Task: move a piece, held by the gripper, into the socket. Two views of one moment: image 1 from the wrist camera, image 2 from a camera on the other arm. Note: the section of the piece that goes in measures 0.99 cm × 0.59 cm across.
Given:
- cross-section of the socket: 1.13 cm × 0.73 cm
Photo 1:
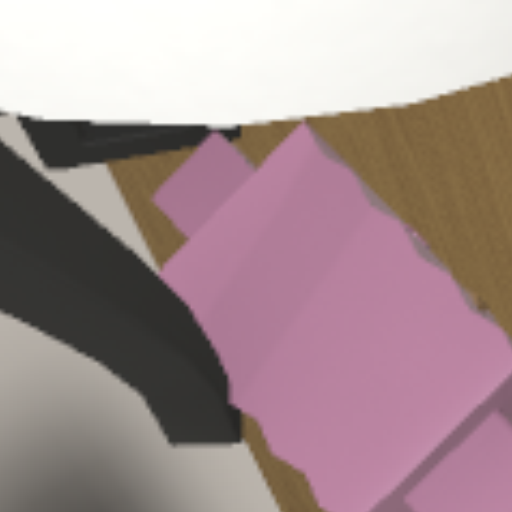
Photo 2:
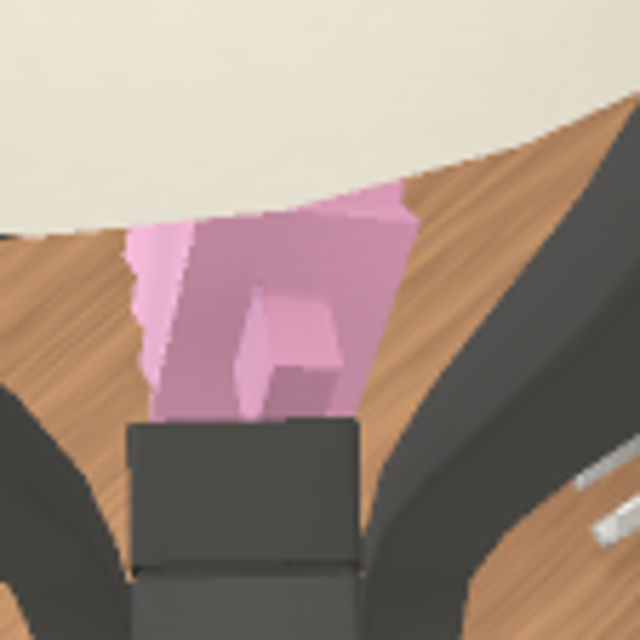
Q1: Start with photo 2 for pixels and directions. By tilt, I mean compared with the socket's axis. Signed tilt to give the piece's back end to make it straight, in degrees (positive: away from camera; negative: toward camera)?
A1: -31°
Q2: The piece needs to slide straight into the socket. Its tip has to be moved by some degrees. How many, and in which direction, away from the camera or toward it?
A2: 31 degrees, away from the camera.
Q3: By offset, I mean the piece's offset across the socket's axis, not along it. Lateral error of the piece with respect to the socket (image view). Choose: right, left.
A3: Right
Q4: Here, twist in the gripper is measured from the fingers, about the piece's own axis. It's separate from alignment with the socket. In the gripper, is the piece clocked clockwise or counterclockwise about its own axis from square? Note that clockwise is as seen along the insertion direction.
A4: counterclockwise
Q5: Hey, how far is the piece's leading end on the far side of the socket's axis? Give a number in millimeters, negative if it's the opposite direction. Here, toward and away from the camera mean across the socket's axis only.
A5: 5.2
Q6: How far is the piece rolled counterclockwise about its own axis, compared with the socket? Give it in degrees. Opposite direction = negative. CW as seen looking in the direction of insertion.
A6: 17
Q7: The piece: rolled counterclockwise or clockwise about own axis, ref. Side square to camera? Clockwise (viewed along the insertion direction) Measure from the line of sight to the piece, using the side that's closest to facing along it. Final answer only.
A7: counterclockwise
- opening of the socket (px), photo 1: [131, 122]
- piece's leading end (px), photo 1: [193, 171]
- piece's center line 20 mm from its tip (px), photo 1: [311, 300]
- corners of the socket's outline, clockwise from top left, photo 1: [71, 117], [180, 99], [189, 127], [85, 145]
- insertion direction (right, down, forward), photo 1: [-0.17, -0.98, 0.13]
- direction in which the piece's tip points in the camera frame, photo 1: [-0.65, -0.73, 0.23]
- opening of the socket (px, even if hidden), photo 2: [247, 453]
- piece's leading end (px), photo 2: [294, 409]
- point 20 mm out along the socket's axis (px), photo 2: [243, 209]
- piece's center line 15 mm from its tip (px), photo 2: [270, 287]
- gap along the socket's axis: 4.9 mm
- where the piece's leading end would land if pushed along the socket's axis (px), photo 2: [295, 467]
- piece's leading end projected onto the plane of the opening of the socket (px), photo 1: [186, 128]
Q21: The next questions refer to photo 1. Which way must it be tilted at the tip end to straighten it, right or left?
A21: right
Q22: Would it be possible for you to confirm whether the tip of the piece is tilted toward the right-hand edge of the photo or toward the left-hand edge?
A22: It is tilted toward the left-hand edge.
